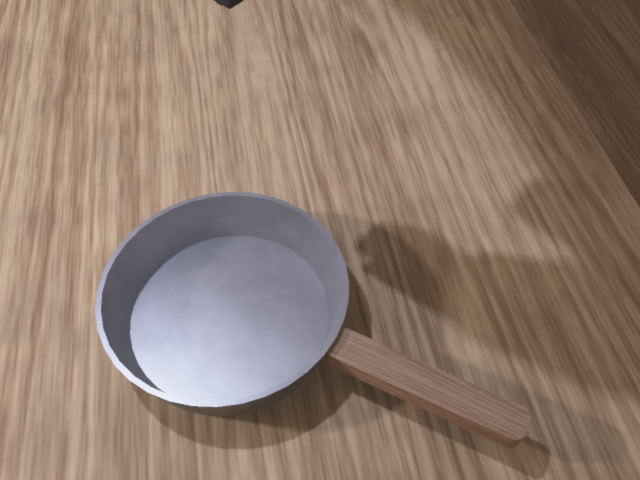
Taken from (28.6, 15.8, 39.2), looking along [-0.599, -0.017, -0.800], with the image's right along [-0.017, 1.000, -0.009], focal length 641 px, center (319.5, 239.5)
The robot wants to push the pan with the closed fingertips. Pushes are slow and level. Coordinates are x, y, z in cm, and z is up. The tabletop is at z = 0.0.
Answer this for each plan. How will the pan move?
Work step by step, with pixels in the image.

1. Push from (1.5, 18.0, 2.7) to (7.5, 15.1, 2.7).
Center of mass: (239, 312)
Path: (362, 242) to (319, 315)
Looking along the push, its line passes 5.4 cm left of the center of mass.
Pushing on the left turns it clockwise.
Answer: It slides, and turns clockwise by about 20° (seen from above).
